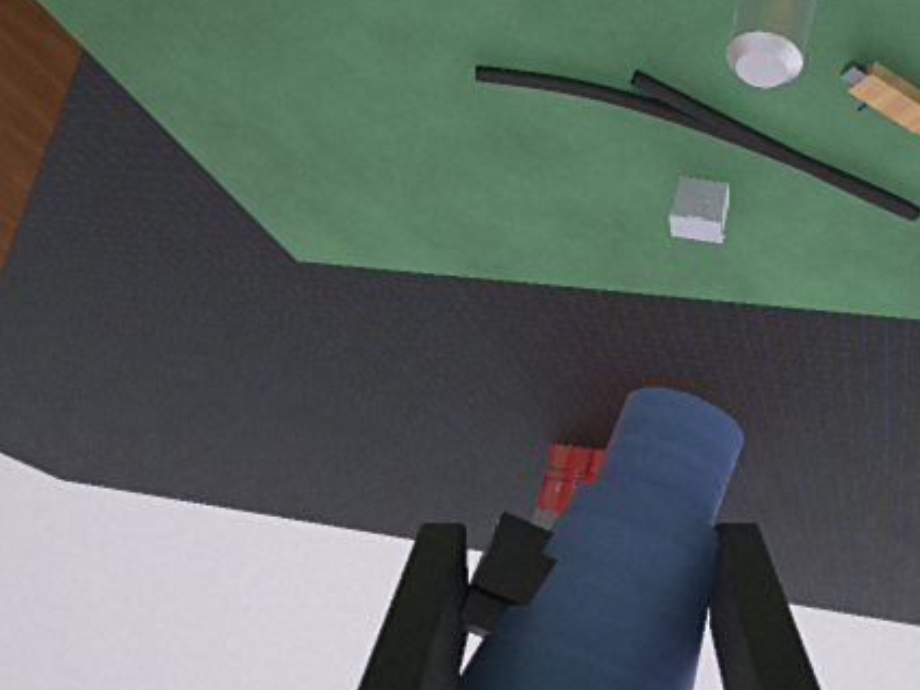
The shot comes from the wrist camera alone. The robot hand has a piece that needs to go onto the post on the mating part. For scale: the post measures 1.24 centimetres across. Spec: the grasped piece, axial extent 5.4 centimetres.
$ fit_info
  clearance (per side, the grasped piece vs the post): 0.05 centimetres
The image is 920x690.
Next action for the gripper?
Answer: Tilt the piece's tail end 8 degrees right and 3 degrees to the far side, pivoting on its leading end. Shift the piece 2 mm to the far side. Then push it straight on.
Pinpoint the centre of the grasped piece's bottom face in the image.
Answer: (685, 419)
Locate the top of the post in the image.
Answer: (761, 70)
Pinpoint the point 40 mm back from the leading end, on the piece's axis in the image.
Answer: (587, 672)
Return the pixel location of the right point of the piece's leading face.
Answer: (743, 440)
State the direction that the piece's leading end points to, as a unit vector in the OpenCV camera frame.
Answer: [0.35, -0.90, 0.25]
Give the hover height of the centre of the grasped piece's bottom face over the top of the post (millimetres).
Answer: 61 mm
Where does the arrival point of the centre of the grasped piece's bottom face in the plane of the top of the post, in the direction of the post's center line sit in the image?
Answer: (764, 61)
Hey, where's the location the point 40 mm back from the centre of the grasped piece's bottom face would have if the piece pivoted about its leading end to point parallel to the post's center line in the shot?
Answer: (626, 686)
